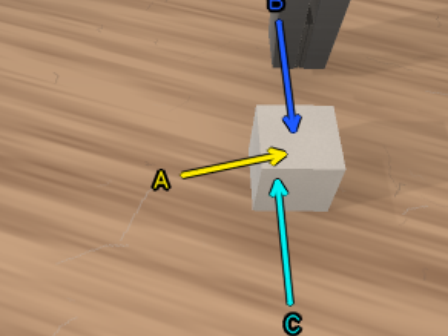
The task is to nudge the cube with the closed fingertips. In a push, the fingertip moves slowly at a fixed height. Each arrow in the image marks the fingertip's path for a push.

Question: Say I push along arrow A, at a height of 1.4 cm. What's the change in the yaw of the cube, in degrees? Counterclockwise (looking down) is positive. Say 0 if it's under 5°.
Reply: 0
